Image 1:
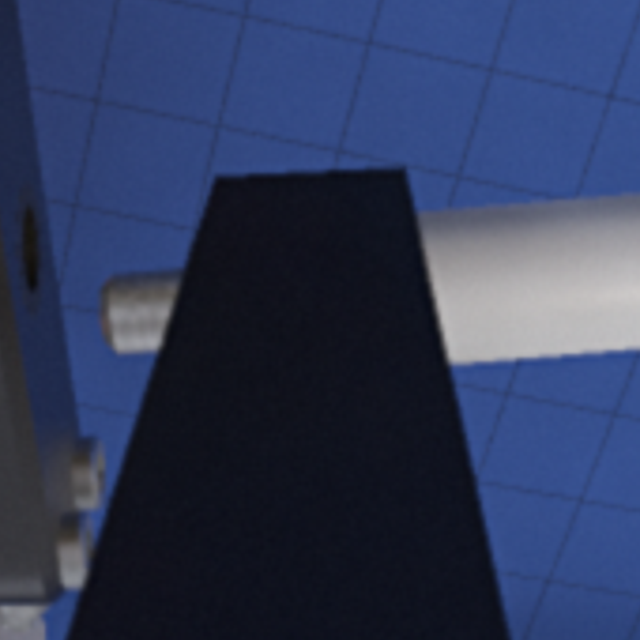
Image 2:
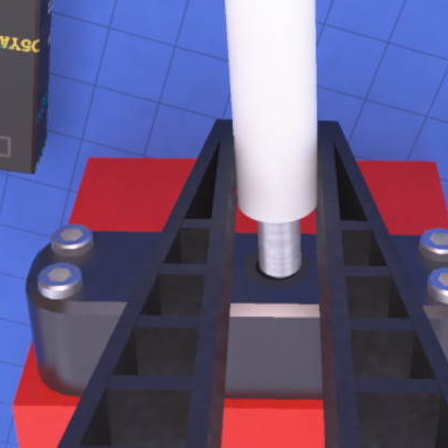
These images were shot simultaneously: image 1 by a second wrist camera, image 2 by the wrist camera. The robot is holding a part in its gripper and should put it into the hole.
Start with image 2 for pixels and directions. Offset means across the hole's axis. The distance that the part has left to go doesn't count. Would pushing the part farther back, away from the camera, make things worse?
No
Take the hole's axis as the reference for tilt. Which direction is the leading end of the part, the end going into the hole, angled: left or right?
right
